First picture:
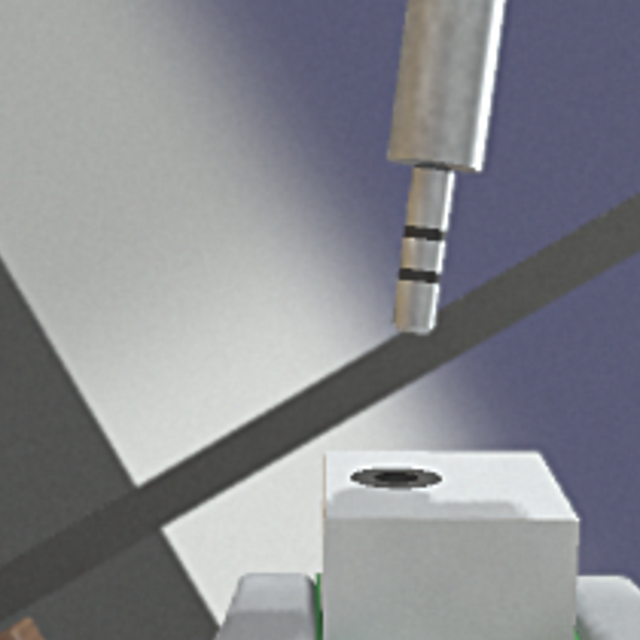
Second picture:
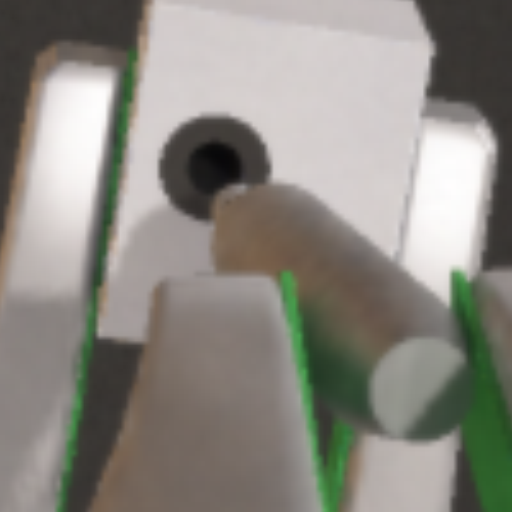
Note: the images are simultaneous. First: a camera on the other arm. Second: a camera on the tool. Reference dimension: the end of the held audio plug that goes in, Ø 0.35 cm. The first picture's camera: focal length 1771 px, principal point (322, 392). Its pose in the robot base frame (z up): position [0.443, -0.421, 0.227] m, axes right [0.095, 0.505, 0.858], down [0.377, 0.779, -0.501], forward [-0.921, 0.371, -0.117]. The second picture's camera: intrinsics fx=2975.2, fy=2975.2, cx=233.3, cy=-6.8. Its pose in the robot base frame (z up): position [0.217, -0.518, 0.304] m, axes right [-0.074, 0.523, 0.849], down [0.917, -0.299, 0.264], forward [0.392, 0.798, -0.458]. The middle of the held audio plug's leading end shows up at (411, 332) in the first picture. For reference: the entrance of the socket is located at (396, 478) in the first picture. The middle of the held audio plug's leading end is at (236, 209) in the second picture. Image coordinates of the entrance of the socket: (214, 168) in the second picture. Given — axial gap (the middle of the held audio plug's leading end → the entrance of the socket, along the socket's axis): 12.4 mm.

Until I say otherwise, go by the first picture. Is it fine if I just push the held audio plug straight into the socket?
No. Tilt the held audio plug's rear end 6.4° left and 7.6° towards the camera, pivoting on its leading end. Shift the held audio plug 1.1 mm left and 0.7 mm towards the camera. Then push it straight in.
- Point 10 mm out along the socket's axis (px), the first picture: (398, 361)
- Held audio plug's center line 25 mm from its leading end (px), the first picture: (451, 32)
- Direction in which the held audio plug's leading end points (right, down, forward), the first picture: [-0.13, 0.99, 0.05]
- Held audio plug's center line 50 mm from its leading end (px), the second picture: (405, 374)
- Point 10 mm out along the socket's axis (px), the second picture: (217, 206)
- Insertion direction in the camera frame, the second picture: [-0.03, -0.20, 0.98]
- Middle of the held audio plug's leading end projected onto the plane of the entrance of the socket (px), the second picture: (231, 162)
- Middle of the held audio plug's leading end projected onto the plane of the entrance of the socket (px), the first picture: (408, 476)
